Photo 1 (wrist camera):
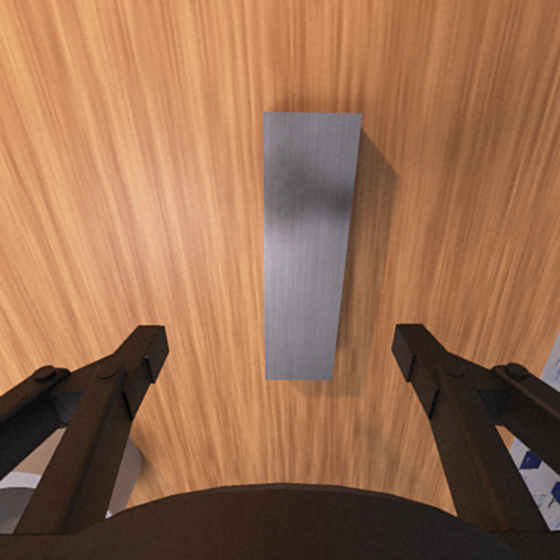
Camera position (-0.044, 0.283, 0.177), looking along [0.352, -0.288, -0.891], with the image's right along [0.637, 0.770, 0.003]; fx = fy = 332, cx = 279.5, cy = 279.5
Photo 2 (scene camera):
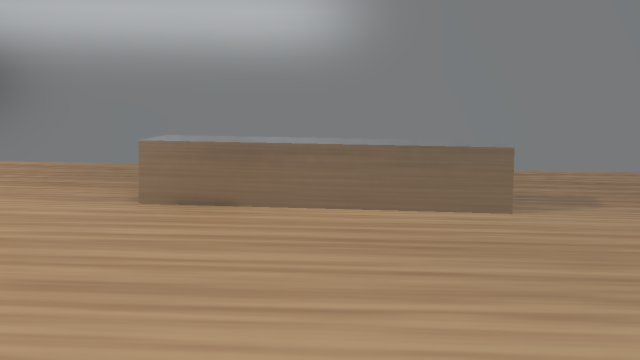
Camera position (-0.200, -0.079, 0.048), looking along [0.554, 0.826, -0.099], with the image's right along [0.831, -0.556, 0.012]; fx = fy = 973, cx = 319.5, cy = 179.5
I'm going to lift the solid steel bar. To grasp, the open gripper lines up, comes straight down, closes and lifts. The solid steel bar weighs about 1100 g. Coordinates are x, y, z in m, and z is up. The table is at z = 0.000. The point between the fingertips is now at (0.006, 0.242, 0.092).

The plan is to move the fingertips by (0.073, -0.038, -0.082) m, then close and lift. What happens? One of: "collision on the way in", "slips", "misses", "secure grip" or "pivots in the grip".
pivots in the grip

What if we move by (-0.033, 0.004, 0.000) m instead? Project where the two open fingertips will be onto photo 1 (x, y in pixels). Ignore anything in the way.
(88, 257) and (344, 255)

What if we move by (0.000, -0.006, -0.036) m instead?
(182, 293) and (353, 292)

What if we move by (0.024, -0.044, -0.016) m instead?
(150, 404) and (319, 403)

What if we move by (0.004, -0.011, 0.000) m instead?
(153, 363) and (369, 361)

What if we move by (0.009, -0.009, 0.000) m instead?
(170, 369) and (384, 368)

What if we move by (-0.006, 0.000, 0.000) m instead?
(152, 325) and (382, 324)

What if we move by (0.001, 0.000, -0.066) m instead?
(209, 257) and (353, 256)
